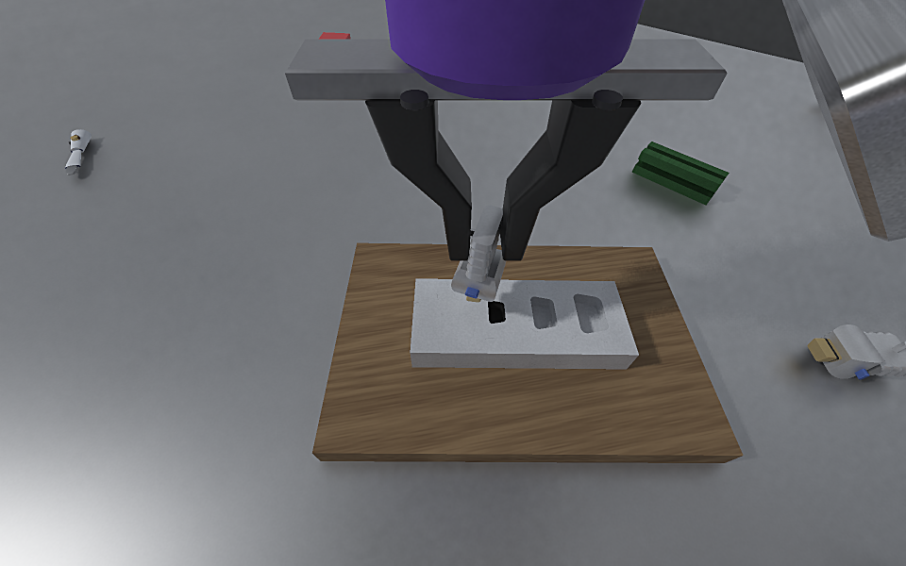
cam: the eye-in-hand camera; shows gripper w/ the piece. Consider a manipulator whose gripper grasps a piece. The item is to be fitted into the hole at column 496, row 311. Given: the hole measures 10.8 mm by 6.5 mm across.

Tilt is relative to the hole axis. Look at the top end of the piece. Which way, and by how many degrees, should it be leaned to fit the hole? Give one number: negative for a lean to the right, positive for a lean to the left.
+2.1°
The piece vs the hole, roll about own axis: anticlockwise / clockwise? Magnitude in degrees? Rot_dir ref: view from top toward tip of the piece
clockwise, 17.6°
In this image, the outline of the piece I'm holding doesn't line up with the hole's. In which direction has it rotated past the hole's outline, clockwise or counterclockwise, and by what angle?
Clockwise, 17.6°.
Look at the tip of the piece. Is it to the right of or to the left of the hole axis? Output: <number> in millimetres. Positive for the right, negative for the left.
-8.8
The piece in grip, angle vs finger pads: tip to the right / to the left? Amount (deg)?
left, 3.4°
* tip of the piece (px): (475, 293)
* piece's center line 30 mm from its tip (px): (486, 235)
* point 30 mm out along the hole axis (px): (507, 261)
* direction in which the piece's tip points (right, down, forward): [-0.06, 0.61, 0.79]
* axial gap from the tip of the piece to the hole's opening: 10.1 mm
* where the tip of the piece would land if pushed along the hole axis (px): (474, 308)
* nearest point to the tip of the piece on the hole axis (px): (499, 296)
